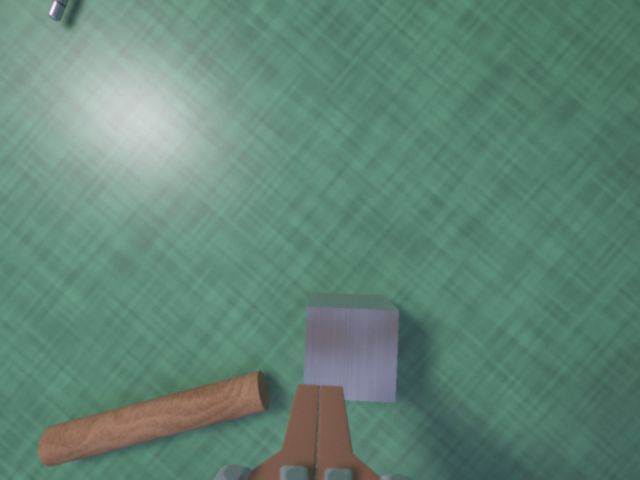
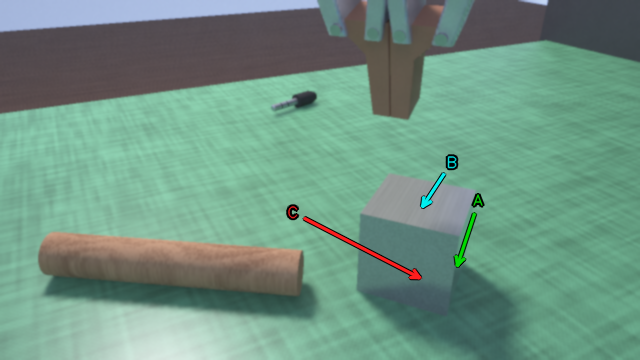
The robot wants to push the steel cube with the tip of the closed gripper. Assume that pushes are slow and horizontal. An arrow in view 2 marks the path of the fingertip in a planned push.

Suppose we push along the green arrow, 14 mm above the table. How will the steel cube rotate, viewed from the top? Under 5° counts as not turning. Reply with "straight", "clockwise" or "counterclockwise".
clockwise

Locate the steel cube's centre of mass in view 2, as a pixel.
[416, 240]
